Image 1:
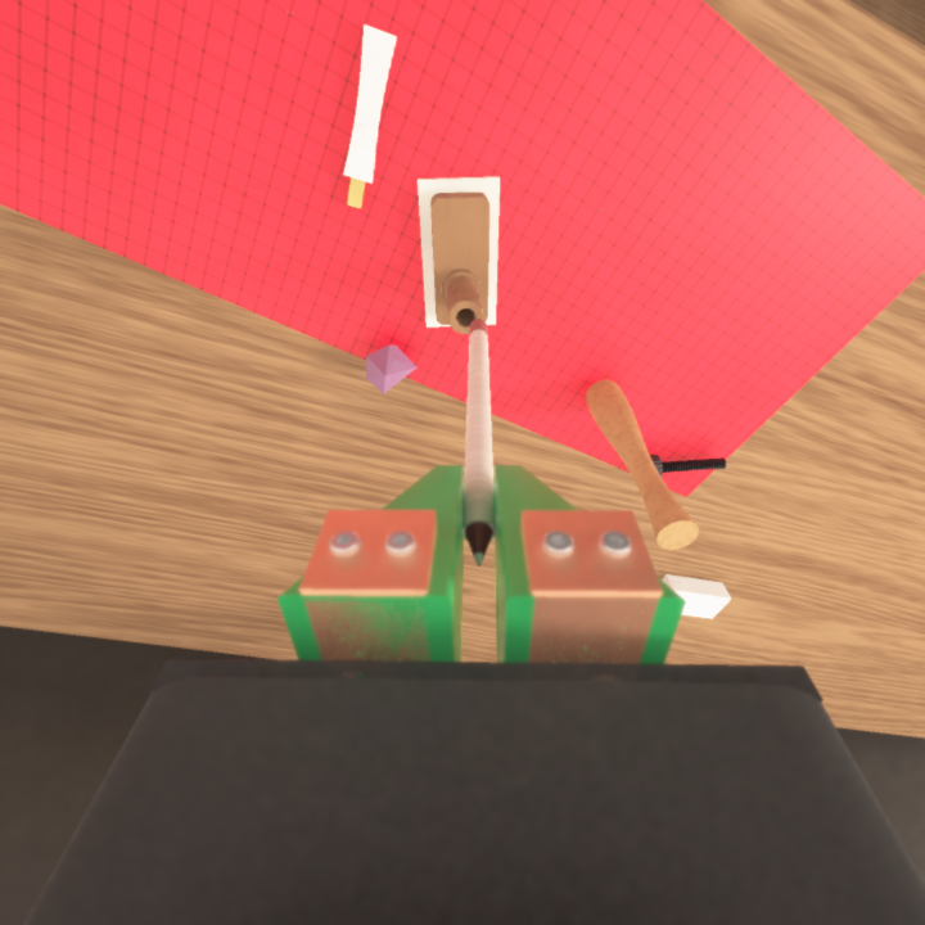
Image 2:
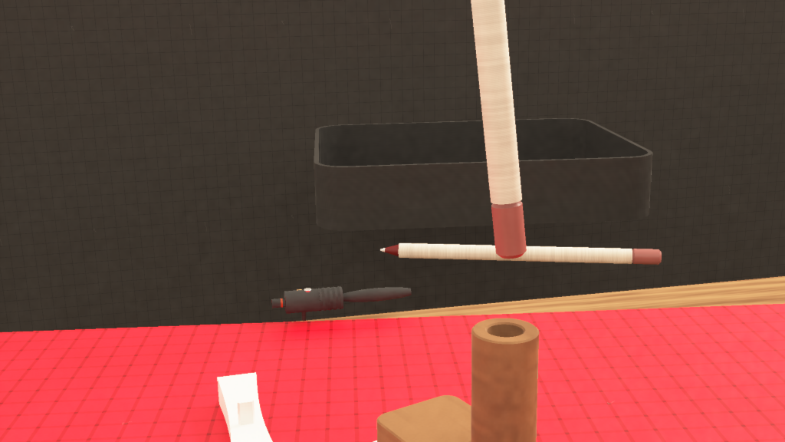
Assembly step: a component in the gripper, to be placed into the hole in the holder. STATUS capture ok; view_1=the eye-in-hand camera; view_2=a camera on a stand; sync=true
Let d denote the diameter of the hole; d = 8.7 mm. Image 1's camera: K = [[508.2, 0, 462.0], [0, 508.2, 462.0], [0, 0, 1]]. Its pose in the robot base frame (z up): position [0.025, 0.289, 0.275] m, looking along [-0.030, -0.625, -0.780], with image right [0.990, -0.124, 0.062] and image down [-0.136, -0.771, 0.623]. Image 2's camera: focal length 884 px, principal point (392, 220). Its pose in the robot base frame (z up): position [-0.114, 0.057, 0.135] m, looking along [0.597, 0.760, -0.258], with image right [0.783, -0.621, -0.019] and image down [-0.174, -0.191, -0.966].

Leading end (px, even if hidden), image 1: (478, 326)
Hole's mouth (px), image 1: (465, 318)
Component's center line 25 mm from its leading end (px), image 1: (478, 349)
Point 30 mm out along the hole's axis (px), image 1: (470, 347)
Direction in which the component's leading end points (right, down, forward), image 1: [0.03, -0.58, 0.82]
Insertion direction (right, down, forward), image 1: [-0.06, -0.62, 0.78]
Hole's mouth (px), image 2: (505, 329)
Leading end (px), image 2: (511, 255)
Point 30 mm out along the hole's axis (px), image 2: (507, 207)
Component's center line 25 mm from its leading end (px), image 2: (501, 152)
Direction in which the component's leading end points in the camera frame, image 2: [0.12, 0.96, 0.25]
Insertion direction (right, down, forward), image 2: [0.02, 0.97, 0.26]
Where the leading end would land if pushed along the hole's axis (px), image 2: (510, 321)
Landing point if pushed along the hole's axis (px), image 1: (475, 310)

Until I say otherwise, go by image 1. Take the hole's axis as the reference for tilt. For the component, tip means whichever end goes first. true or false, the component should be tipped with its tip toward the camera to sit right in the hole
true

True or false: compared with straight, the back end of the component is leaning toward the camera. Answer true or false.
true

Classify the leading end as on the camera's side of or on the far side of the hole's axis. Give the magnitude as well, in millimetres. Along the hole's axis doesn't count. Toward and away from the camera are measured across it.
2 mm to the camera's side

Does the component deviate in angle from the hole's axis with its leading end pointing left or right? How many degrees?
4° right

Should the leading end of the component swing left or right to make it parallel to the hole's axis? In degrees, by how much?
4° left
